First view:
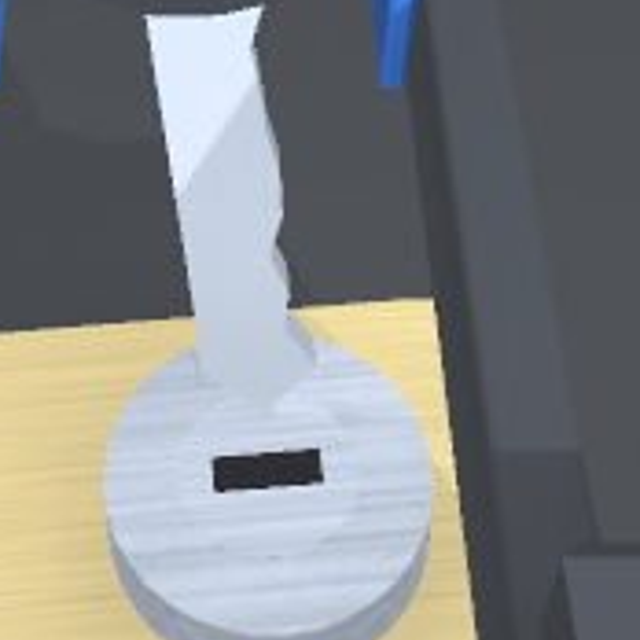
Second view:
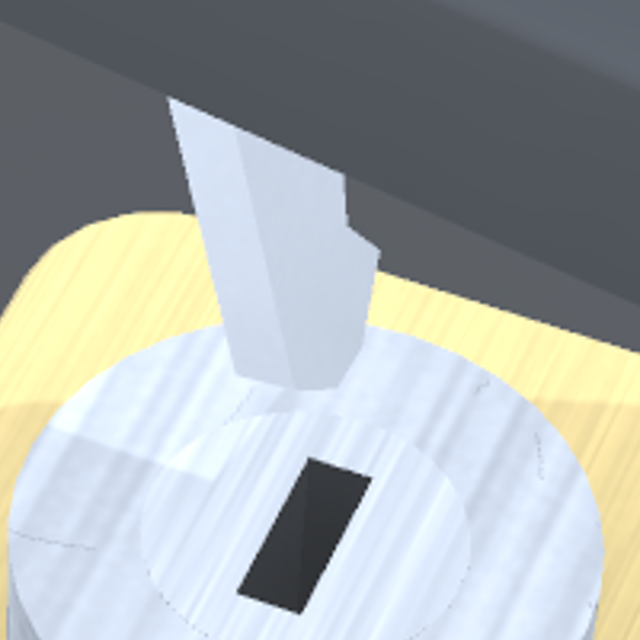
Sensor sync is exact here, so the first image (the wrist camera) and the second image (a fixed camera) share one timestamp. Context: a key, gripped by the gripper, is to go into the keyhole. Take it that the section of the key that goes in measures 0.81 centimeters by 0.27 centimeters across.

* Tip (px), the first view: [264, 385]
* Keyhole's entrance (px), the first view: [267, 470]
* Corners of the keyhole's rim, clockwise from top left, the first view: [211, 457], [319, 448], [324, 483], [214, 493]
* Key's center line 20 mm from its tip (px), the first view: [234, 168]
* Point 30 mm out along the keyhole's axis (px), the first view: [261, 217]
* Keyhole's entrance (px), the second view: [305, 535]
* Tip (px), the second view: [320, 360]
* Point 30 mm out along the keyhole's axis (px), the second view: [344, 30]
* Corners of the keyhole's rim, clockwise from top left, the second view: [308, 457], [373, 478], [301, 616], [235, 594]
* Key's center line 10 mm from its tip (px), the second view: [282, 192]
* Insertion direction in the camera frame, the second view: [0.02, 0.64, 0.76]
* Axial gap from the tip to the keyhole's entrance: 11 mm
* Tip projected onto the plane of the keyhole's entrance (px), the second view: [306, 537]
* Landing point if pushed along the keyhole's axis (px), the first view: [266, 471]
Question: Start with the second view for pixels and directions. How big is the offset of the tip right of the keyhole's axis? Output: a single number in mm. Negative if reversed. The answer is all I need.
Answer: 0
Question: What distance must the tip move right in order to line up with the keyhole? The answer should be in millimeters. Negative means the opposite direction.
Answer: 0
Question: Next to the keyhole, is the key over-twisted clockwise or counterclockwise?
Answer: clockwise
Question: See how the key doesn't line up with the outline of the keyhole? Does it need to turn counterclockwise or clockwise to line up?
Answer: counterclockwise
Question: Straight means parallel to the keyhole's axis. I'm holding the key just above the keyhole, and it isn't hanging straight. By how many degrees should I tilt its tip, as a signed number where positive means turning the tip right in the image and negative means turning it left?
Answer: -11.6°
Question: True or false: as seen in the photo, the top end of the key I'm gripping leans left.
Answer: True
